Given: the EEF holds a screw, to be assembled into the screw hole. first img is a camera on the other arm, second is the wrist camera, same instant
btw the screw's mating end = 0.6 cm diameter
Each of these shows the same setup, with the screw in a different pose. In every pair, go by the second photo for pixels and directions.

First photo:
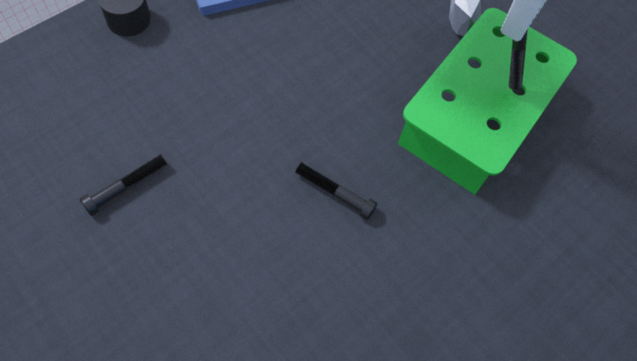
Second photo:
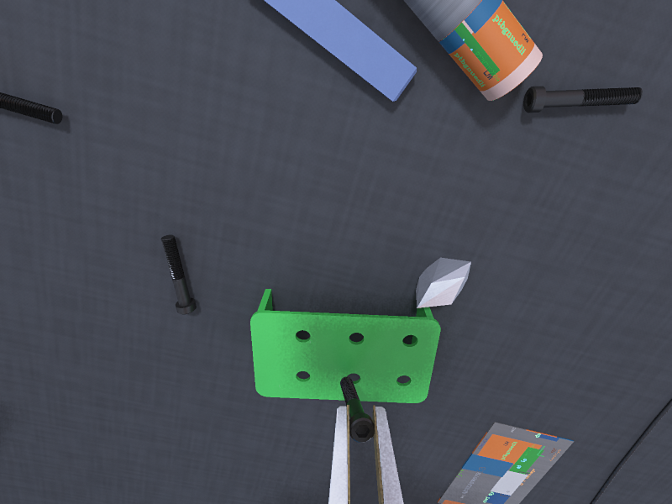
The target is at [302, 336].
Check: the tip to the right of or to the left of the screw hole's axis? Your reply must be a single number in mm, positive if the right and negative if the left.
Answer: 21.2

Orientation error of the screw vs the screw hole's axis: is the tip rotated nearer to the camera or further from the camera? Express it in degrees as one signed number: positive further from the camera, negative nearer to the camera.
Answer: 22

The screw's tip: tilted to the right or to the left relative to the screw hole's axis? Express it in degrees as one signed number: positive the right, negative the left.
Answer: -7

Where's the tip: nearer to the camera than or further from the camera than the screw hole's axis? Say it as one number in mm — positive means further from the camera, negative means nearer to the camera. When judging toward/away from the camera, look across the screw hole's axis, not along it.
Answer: 21.6

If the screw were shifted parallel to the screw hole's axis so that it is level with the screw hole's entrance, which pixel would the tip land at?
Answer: [346, 375]

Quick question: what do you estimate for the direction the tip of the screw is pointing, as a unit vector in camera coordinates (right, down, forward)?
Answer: [-0.12, -0.08, 0.99]

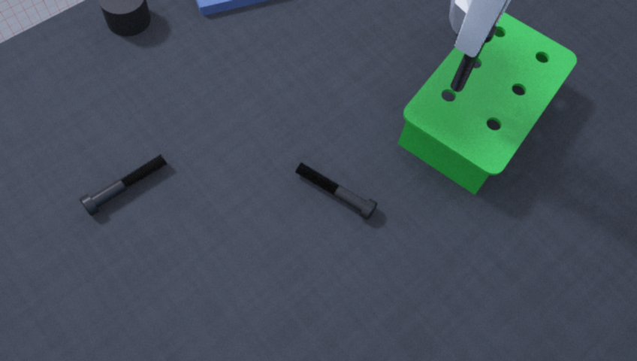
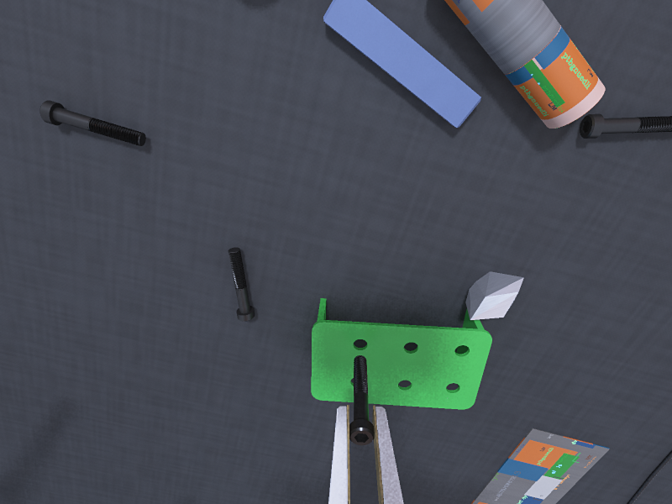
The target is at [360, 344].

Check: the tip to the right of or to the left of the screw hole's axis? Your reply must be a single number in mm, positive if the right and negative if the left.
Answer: -0.2

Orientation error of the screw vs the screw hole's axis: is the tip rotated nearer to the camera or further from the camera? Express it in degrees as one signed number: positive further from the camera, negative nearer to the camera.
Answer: 0

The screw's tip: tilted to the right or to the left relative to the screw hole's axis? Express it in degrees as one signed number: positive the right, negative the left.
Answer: 0

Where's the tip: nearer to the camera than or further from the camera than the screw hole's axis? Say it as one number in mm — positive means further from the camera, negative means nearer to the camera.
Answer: 1.7

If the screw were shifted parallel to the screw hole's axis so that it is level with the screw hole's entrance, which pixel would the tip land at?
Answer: [360, 347]

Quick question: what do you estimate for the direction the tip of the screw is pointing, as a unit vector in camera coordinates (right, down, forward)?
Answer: [0.05, -0.44, 0.90]

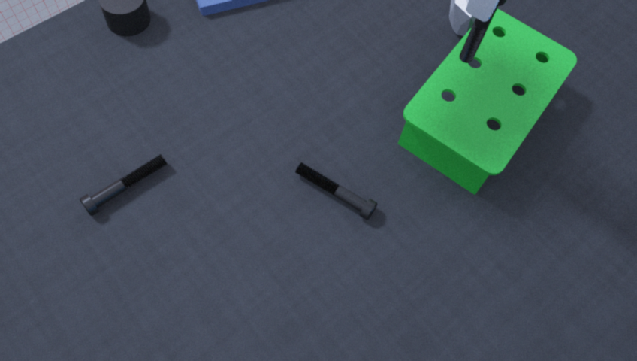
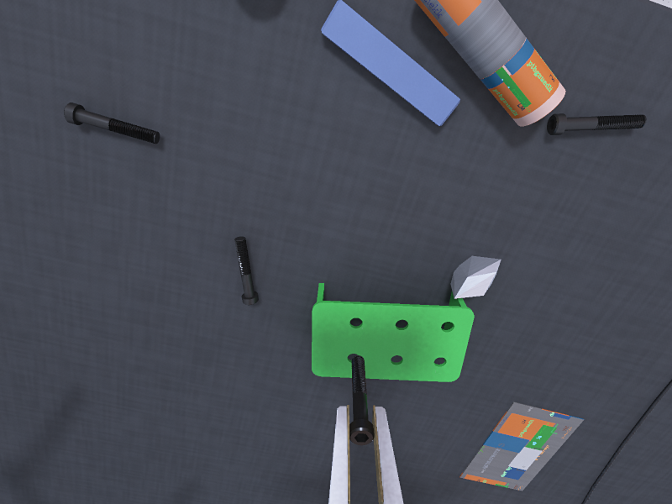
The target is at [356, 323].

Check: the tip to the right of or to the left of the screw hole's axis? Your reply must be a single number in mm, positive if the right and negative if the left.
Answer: 0.0

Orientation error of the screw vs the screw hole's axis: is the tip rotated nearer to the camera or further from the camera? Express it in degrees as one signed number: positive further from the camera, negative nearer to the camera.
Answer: 0

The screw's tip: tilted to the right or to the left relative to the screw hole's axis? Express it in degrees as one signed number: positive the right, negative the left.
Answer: 0

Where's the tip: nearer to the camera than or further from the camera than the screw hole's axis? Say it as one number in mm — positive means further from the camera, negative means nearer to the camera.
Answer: 0.0

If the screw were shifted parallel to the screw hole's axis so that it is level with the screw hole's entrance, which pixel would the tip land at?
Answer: [356, 323]

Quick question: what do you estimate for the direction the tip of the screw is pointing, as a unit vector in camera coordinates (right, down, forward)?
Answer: [0.02, -0.44, 0.90]

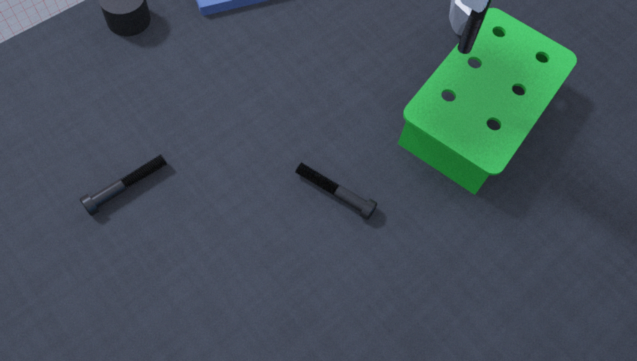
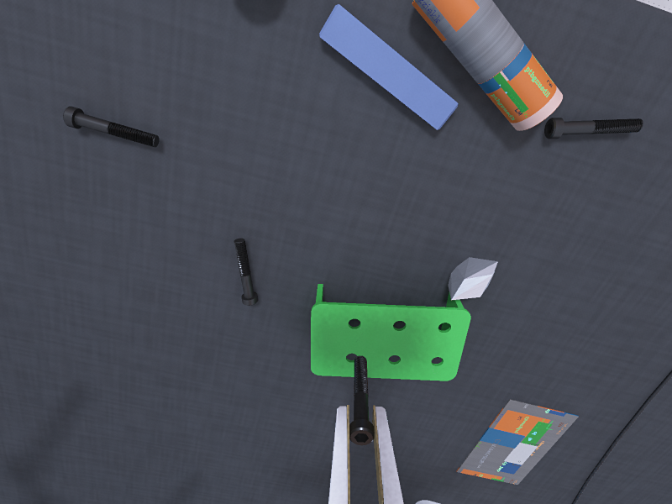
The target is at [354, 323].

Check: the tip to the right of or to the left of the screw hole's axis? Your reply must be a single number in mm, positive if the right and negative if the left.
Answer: 2.1

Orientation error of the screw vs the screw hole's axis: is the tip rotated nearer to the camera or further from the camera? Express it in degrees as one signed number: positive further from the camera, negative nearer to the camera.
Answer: 2

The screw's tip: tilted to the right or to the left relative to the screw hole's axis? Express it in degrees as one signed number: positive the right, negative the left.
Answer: 2

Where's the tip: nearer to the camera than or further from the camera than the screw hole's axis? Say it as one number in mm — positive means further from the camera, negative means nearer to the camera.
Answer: -2.4

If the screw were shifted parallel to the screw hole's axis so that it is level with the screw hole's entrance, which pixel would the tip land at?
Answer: [358, 320]

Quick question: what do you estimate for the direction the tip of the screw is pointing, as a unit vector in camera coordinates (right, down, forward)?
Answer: [0.05, -0.43, 0.90]
